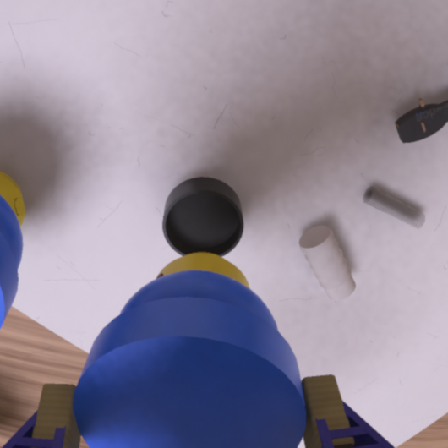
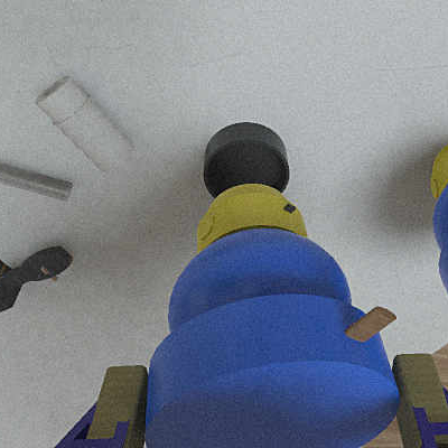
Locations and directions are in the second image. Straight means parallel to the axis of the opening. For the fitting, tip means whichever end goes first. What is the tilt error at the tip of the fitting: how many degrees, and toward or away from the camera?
5° toward the camera

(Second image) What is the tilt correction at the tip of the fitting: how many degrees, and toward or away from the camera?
5° away from the camera

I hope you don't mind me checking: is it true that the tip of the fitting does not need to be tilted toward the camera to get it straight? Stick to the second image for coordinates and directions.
Yes

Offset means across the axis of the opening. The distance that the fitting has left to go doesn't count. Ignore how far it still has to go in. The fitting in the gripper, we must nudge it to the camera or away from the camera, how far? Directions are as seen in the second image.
Away from the camera, 7 mm.

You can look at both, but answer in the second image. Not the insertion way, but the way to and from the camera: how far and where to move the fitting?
7 mm farther from the camera

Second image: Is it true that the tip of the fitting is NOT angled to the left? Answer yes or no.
no

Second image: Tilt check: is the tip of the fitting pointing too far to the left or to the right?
left

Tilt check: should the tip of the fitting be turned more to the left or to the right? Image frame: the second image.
right
